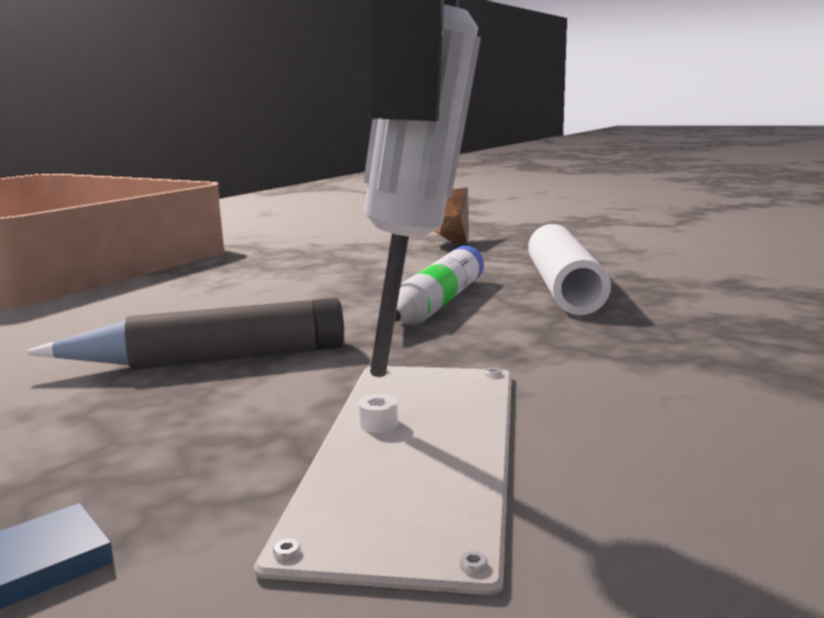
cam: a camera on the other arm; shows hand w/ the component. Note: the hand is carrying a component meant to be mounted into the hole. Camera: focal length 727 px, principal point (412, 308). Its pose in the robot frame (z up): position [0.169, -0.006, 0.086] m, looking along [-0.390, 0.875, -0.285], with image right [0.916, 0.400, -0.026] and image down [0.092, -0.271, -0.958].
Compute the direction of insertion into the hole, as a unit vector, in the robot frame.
[0.00, 0.00, -1.00]
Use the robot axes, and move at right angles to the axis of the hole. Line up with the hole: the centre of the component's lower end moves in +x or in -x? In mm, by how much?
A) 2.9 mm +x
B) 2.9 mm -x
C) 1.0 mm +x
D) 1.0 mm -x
C
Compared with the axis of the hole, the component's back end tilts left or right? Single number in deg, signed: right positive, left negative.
+11
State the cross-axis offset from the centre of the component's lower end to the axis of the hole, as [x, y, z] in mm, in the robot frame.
[1.0, -2.4, 0.0]
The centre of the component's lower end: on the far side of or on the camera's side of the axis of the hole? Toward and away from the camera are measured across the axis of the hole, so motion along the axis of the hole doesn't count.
far side
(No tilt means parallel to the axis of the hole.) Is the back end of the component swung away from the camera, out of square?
No
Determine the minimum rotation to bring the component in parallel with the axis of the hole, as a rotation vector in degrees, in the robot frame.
[3, -11, 0]
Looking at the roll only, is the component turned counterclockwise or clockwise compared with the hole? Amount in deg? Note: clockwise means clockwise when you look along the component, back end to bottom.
Hard to tell from this view: probably between 21 degrees clockwise and 8 degrees counterclockwise. A closer look or another angle would help.
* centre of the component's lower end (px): (377, 374)
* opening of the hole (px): (377, 401)
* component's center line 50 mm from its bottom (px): (408, 186)
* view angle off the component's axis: 66 degrees
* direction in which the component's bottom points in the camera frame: [-0.16, 0.94, 0.31]
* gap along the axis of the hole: 6.6 mm
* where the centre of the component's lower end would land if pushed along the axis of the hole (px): (378, 397)
